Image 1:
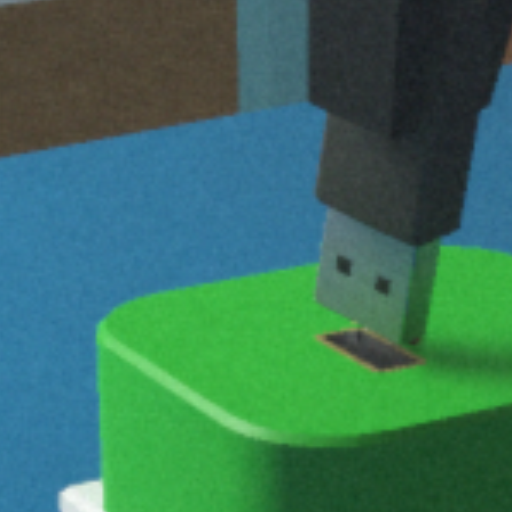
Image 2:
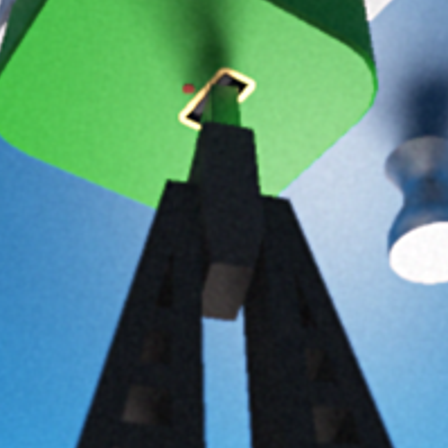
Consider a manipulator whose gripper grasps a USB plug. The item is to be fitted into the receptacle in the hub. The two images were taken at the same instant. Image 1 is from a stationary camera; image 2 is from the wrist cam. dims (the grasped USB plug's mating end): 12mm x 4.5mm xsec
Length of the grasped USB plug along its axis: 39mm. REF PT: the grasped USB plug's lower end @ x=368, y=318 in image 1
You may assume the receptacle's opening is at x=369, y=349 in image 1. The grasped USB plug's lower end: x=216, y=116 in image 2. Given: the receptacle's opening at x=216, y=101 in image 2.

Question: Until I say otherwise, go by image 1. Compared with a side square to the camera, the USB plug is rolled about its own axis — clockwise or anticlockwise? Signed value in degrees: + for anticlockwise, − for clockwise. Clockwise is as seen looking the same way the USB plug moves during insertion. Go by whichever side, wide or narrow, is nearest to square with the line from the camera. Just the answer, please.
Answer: -35
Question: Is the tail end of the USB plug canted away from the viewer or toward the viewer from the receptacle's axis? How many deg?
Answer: Toward, 8°
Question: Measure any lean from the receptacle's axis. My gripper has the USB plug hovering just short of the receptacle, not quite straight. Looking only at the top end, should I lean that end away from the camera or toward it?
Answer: Away from the camera.
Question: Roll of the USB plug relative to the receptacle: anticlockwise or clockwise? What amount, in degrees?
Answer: Anticlockwise, 21°
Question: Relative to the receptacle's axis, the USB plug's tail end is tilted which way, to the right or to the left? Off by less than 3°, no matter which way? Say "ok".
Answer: Right
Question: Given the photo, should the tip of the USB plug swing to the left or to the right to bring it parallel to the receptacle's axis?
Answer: Right
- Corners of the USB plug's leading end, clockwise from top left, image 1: x=311, y=301, x=338, y=290, x=426, y=336, x=399, y=347
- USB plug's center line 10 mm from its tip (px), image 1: x=382, y=233
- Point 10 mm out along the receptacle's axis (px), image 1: x=367, y=258
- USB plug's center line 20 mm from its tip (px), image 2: x=219, y=196
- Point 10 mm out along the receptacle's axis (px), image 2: x=214, y=147
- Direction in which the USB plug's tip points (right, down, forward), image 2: [-0.03, -0.56, 0.83]
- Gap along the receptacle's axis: 3 mm
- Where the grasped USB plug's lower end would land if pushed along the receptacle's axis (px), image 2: x=216, y=101
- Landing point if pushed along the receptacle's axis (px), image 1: x=369, y=349
